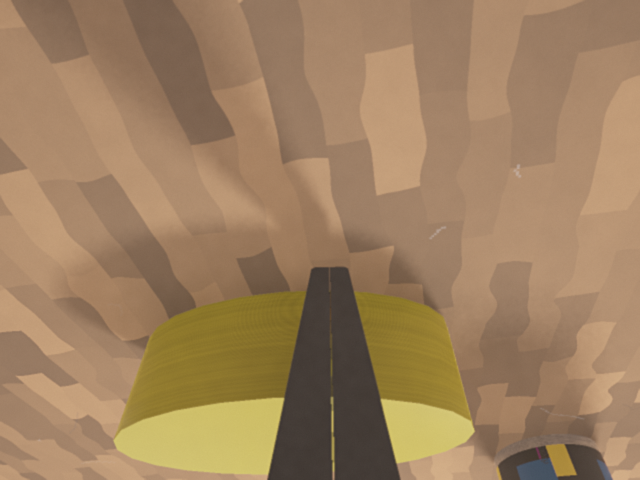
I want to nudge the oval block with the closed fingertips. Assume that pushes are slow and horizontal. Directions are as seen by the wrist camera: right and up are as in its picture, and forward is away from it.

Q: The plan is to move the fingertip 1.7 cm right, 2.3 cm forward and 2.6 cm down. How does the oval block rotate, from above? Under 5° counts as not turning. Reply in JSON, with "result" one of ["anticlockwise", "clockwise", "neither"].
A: {"result": "clockwise"}

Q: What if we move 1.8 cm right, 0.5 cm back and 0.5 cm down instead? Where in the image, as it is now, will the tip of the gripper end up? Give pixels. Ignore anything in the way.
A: [393, 293]

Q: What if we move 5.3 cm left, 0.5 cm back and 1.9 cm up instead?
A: [137, 207]

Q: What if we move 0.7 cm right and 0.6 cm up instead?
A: [353, 252]

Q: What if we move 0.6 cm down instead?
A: [329, 294]
